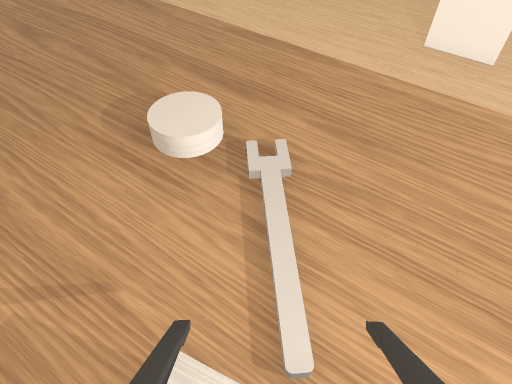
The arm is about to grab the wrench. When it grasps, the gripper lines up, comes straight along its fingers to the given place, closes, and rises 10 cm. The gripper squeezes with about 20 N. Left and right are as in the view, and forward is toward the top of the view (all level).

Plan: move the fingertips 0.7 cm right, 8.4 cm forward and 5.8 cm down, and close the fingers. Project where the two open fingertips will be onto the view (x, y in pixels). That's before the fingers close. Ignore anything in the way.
[224, 238] and [334, 238]

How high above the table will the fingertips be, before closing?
0.7 cm

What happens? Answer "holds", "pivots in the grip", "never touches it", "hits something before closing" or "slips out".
holds
